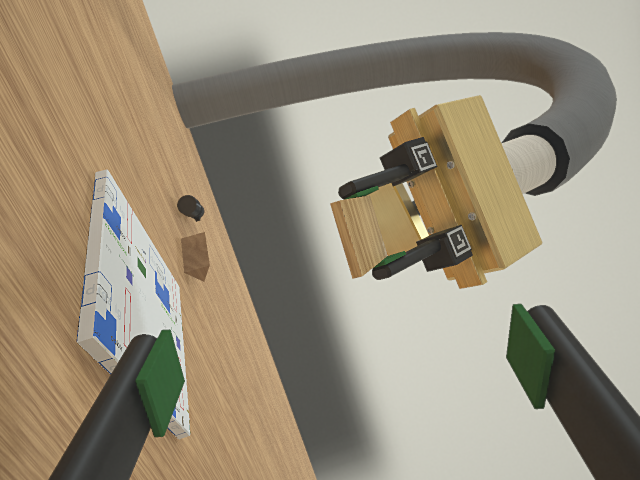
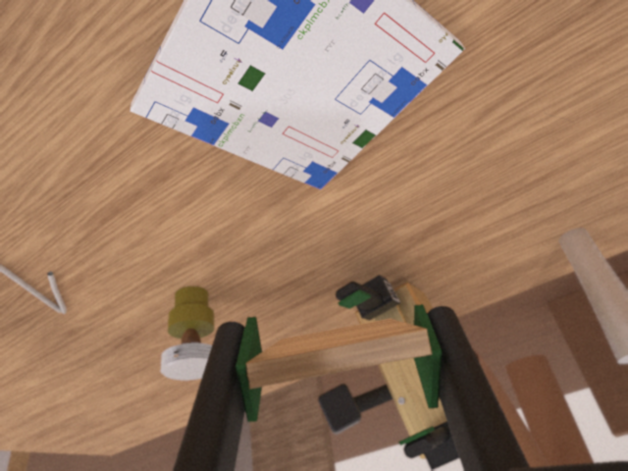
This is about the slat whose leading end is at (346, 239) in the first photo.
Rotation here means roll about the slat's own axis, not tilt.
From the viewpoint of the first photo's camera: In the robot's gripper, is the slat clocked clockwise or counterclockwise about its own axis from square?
clockwise

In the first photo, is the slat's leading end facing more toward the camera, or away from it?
toward

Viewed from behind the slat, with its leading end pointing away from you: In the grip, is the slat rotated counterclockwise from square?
yes

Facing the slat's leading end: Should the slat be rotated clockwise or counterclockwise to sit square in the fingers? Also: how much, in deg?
counterclockwise, 6°
